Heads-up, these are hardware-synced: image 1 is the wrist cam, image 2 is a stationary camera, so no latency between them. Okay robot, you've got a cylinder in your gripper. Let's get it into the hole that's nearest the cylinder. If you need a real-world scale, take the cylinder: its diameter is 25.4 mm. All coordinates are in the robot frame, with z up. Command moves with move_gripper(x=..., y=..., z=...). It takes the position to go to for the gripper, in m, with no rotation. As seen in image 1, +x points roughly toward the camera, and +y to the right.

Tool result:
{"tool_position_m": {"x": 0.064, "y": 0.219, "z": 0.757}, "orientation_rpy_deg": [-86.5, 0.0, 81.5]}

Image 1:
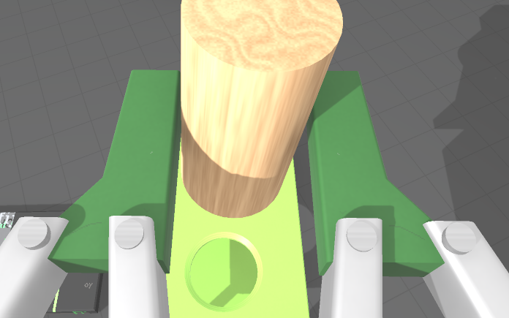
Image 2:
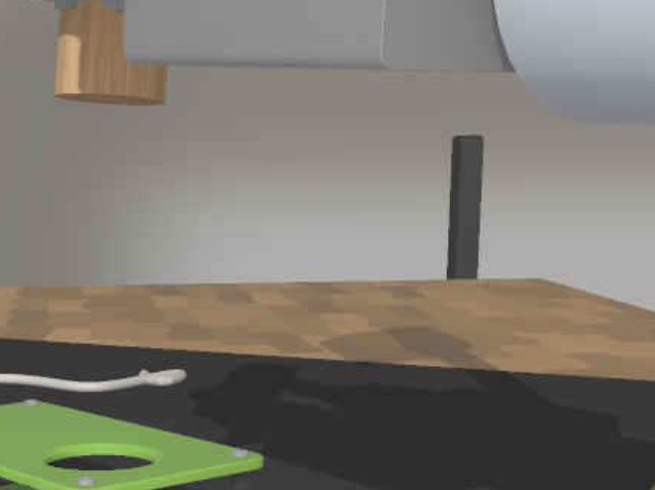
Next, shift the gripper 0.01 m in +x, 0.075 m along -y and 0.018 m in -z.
move_gripper(x=0.074, y=0.144, z=0.739)

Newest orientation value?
[-86.5, 0.0, 81.5]

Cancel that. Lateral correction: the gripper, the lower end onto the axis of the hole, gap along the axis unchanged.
move_gripper(x=0.064, y=0.215, z=0.757)
